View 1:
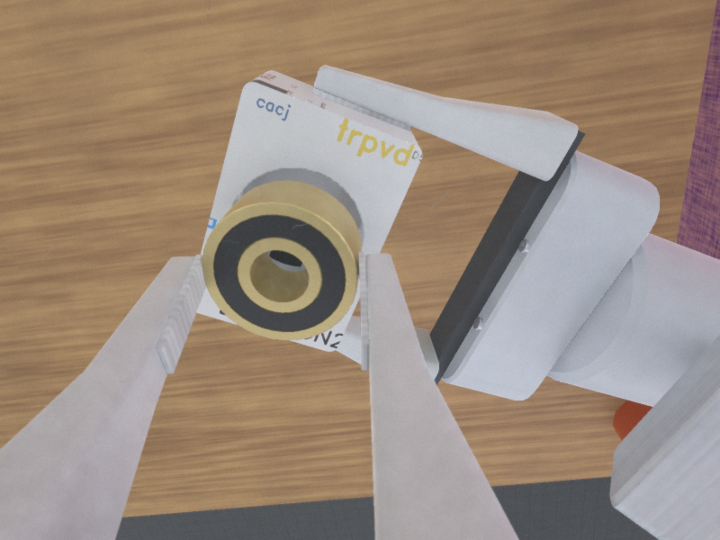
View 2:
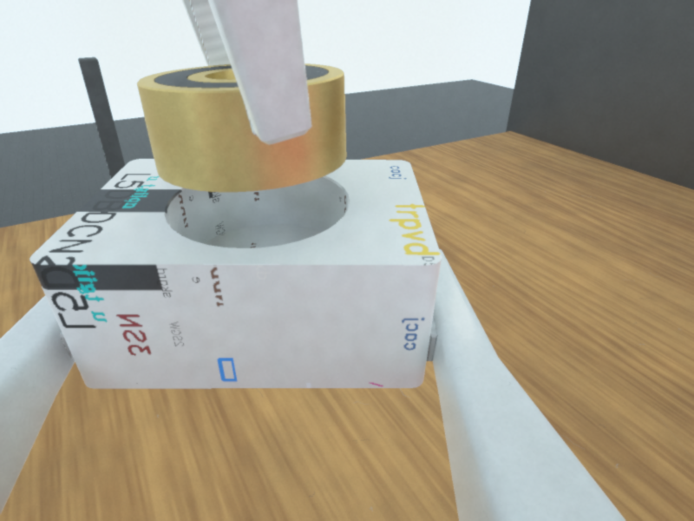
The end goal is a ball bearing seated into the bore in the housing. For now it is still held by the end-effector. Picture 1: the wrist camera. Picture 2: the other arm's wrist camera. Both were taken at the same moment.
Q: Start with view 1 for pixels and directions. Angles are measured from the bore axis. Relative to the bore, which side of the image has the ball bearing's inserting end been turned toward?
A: Right

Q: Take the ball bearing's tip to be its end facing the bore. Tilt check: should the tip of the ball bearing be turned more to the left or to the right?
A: left
